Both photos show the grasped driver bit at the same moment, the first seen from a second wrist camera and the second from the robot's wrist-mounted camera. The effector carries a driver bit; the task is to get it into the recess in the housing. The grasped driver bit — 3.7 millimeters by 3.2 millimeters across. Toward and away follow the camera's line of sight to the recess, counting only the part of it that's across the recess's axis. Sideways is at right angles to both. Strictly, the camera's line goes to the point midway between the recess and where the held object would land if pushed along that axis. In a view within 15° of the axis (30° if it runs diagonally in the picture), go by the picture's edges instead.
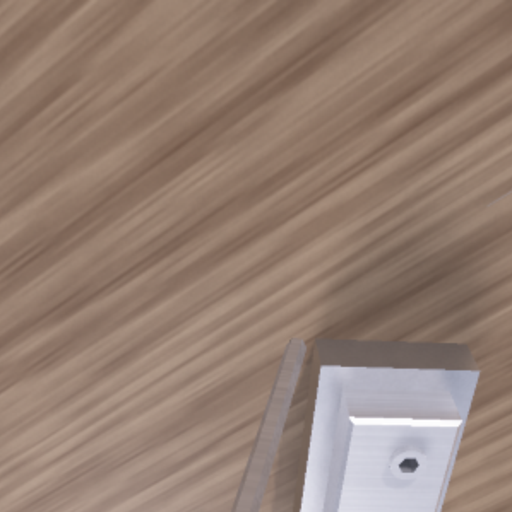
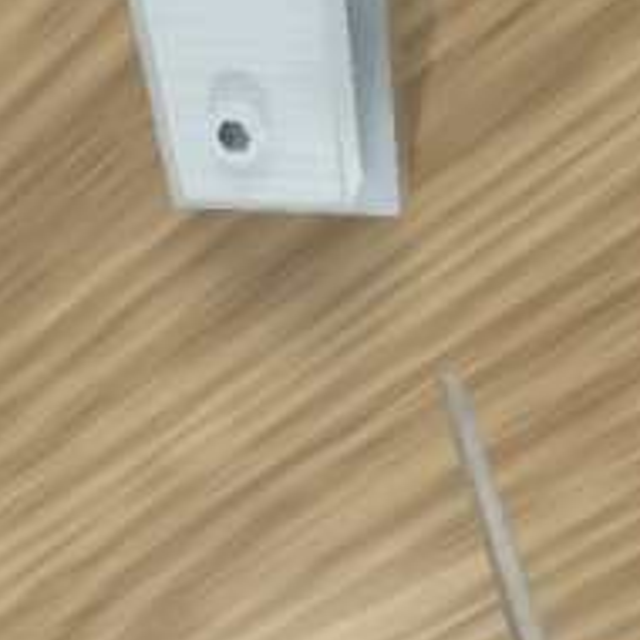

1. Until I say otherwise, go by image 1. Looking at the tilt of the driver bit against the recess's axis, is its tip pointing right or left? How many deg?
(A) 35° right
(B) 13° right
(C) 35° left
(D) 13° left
B
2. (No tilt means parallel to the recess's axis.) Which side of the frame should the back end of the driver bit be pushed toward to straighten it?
Right
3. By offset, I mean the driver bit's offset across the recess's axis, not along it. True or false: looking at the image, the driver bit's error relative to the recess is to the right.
False
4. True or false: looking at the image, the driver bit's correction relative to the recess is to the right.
True
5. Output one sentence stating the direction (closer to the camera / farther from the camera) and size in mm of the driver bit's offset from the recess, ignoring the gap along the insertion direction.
The driver bit is 38.8 mm closer to the camera.
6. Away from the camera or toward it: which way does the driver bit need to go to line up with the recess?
away
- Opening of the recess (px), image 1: (408, 465)
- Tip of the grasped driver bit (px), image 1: (296, 345)
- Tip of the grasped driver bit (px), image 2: (449, 382)
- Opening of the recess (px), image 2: (233, 137)
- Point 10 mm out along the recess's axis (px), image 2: (213, 162)
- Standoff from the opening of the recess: 7.3 mm
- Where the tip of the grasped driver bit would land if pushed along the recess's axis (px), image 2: (453, 358)
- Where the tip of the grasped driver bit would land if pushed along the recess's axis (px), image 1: (293, 326)
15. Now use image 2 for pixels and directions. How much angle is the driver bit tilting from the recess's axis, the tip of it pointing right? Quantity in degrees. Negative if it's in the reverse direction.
-12
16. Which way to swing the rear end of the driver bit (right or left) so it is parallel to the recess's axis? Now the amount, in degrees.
Left, 12°
